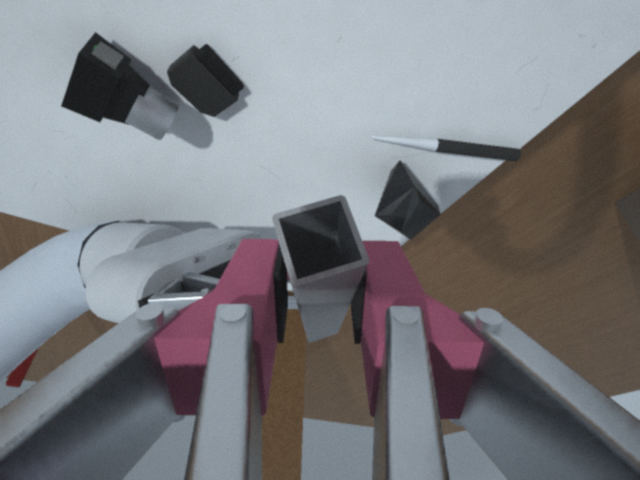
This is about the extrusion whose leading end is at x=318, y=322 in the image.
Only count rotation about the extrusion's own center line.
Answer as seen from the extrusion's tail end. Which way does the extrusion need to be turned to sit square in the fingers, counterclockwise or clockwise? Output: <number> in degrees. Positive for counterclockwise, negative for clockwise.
-18.5
